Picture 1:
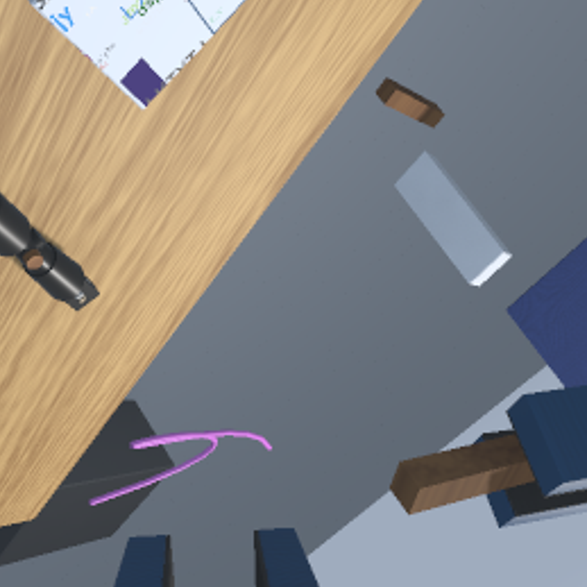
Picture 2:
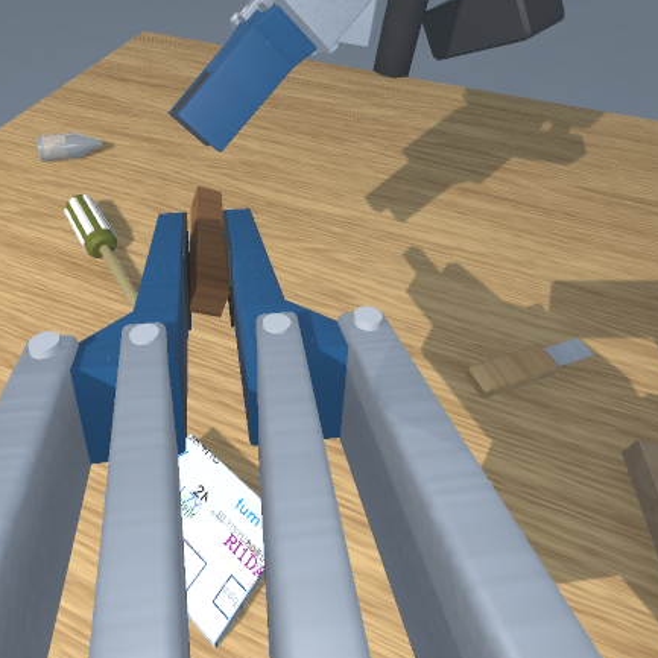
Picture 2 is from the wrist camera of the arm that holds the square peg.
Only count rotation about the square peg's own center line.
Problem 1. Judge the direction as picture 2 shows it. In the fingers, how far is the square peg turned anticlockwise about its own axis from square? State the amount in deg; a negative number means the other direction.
-18.4

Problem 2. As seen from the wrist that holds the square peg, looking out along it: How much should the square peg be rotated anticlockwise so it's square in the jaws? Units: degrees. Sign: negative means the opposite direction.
18.4
